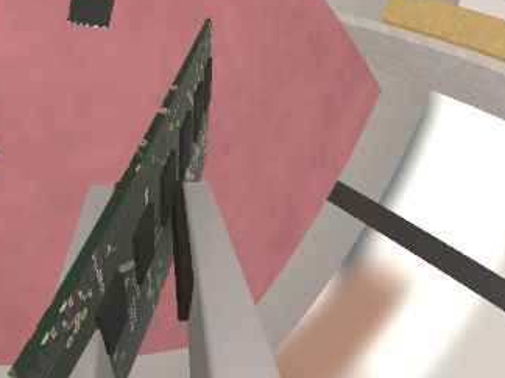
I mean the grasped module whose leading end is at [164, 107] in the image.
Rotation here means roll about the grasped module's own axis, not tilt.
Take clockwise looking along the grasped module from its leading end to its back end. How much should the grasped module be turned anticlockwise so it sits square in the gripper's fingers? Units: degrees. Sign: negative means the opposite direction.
19
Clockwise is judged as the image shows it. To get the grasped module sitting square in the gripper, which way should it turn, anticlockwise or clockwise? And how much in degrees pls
anticlockwise, 19 degrees
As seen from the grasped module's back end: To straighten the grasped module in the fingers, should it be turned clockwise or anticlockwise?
clockwise
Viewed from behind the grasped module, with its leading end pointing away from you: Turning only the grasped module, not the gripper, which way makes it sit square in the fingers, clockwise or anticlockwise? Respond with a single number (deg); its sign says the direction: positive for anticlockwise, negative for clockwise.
-19
